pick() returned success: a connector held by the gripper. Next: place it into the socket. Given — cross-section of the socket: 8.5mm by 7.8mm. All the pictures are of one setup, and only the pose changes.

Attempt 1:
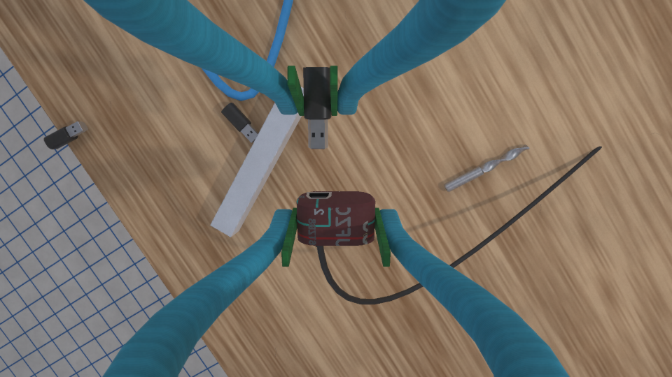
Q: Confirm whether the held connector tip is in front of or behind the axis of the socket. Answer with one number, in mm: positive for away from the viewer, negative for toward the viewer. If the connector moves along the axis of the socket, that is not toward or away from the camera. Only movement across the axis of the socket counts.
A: 0.0
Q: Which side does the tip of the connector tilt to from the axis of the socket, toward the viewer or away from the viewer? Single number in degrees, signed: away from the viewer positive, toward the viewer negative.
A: 0
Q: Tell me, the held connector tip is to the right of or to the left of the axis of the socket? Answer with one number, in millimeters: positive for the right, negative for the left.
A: 0.0
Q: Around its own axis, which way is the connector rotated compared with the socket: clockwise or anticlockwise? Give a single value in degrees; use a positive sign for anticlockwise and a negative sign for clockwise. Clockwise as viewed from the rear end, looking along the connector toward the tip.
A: 0
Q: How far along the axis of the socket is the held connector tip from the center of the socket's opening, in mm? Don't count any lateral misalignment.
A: 20.7 mm

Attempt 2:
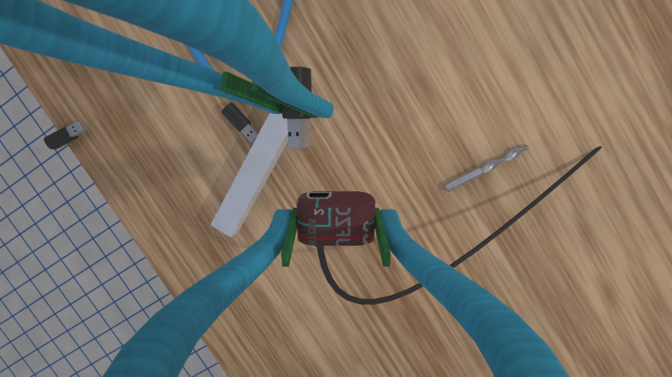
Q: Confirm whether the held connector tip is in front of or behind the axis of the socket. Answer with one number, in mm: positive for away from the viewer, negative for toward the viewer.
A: 1.7
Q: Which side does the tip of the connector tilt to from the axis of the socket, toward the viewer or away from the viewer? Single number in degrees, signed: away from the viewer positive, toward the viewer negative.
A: -6
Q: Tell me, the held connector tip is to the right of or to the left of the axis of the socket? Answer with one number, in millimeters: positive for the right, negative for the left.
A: -8.1
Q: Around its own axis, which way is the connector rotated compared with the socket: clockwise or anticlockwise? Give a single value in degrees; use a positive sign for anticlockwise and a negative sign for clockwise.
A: -25
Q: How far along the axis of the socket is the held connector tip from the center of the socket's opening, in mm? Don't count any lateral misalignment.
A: 20.5 mm

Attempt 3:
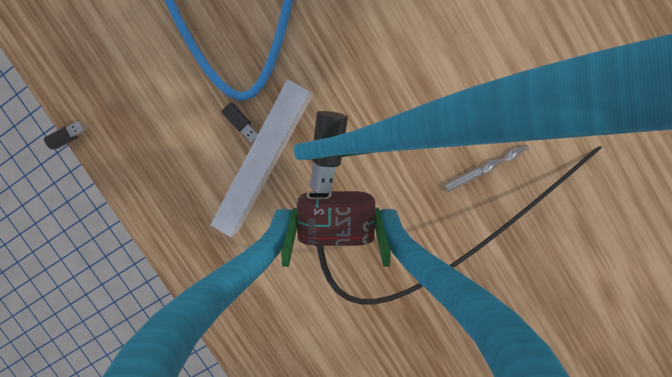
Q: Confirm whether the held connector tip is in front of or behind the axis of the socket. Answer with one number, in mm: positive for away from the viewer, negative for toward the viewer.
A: -4.7
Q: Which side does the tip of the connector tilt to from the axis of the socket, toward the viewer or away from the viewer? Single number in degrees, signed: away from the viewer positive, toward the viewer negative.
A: 6
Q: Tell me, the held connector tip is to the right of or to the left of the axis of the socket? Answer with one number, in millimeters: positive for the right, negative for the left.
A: 1.2
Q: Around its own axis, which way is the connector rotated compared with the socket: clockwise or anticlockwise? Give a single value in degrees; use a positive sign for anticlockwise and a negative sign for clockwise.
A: 25
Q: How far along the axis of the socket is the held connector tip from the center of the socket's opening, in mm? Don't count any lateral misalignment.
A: 3.7 mm

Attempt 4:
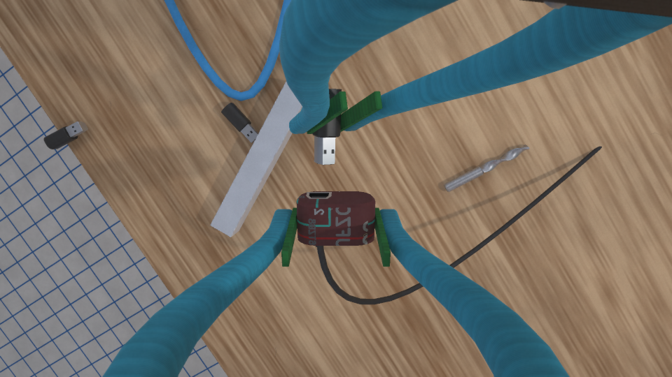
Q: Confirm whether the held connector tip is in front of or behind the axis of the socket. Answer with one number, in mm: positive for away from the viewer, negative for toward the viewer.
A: 7.1
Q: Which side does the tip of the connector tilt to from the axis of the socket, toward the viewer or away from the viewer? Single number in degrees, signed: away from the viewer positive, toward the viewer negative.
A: 0
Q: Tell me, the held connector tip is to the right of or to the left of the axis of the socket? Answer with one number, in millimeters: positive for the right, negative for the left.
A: 3.0
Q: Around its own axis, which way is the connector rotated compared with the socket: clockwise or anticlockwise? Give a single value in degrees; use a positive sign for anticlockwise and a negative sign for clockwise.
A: 23
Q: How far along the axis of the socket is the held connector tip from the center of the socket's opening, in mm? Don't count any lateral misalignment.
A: 12.6 mm
